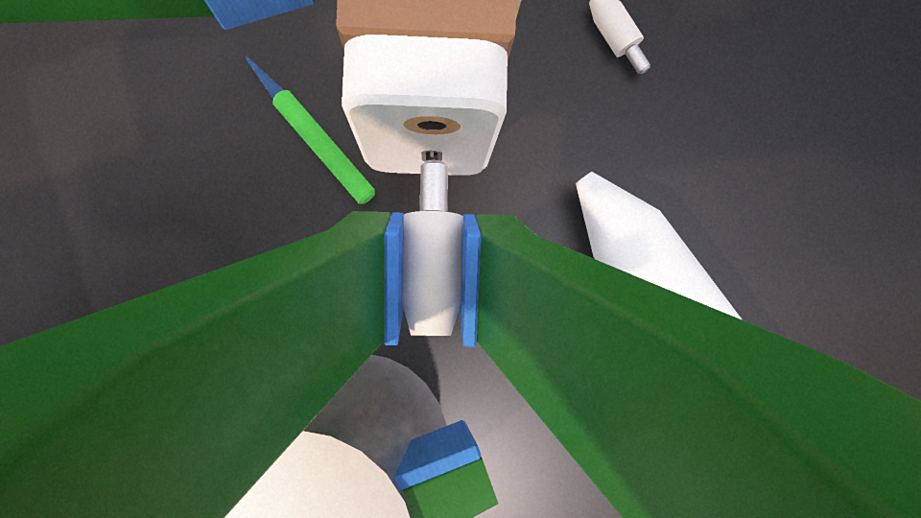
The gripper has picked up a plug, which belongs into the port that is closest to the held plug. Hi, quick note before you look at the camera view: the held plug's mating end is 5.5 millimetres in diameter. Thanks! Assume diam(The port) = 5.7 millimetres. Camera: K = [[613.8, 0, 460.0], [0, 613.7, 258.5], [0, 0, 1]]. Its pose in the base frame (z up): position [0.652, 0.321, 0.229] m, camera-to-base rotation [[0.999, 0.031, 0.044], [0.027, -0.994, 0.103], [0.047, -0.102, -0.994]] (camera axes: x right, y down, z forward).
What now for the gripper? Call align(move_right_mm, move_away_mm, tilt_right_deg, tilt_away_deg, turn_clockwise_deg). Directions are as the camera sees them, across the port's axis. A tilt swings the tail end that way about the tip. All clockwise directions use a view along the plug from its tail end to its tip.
align(-0.7, -3.2, -1, 1, 0)
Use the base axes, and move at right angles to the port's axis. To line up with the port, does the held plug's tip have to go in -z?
no
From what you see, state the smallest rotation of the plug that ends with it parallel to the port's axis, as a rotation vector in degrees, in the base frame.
[1, 0, -1]
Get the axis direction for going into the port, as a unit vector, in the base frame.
[0.00, 1.00, 0.00]
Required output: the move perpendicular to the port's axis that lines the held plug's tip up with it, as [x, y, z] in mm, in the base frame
[-0.7, 0.0, 3.2]
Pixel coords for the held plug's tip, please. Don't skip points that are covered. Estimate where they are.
(434, 162)
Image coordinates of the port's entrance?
(432, 125)
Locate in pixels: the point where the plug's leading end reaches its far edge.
(434, 165)
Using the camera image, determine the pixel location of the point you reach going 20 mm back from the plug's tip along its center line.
(432, 261)
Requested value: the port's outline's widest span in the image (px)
29
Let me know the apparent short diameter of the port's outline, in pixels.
9
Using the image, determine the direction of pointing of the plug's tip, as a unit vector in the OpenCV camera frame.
[0.02, -0.99, 0.12]
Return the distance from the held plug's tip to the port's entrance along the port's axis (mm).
6.5
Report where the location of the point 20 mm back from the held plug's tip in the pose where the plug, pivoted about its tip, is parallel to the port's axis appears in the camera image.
(431, 262)
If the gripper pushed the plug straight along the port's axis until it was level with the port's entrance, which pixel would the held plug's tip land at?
(435, 130)
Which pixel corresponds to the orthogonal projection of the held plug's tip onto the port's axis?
(430, 158)
